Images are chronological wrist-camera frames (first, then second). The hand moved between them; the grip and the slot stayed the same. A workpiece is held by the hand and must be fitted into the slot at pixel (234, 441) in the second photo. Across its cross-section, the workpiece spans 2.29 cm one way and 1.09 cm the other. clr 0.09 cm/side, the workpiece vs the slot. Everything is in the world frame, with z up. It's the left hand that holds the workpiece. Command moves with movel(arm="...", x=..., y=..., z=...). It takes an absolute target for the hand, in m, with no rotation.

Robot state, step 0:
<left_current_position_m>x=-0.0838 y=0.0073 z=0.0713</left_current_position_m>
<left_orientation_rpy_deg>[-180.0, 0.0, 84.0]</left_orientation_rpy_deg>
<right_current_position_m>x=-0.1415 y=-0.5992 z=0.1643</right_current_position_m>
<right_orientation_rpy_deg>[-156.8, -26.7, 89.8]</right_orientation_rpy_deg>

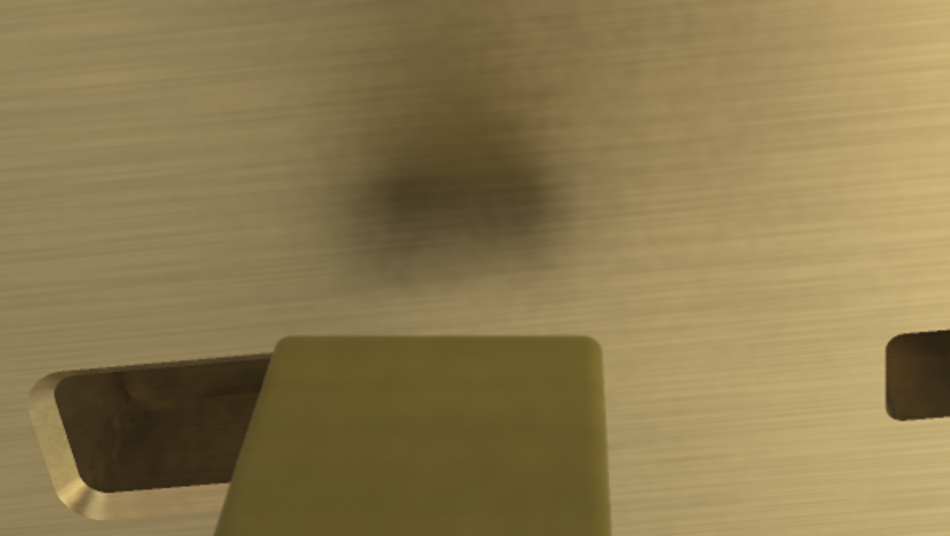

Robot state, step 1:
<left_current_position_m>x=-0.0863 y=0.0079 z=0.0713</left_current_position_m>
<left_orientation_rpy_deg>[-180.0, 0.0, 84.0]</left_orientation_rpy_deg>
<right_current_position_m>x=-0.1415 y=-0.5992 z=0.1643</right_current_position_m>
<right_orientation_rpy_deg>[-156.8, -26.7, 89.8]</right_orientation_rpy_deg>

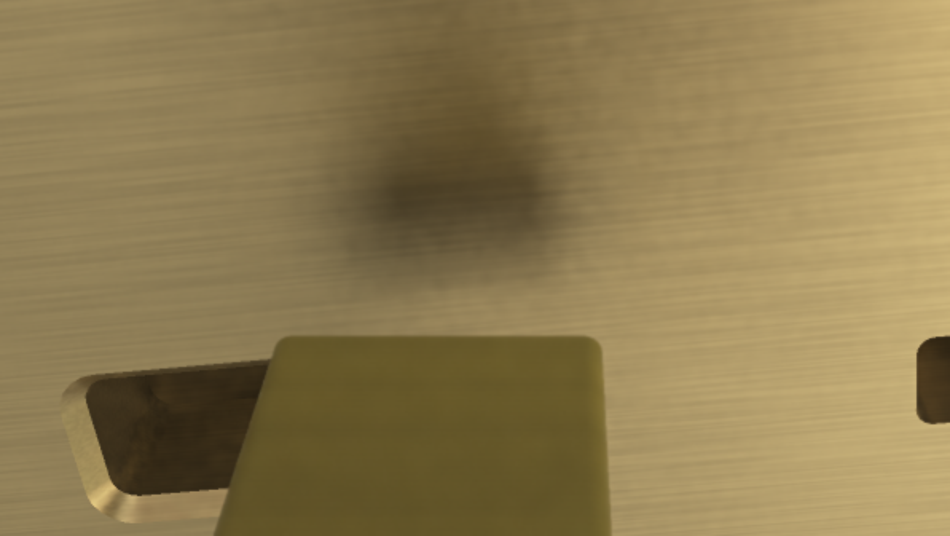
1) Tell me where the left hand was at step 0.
x=-0.0838 y=0.0073 z=0.0713

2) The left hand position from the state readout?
x=-0.0863 y=0.0079 z=0.0713

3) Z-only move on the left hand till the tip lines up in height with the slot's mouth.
movel(arm="left", x=-0.0863, y=0.0079, z=0.0582)
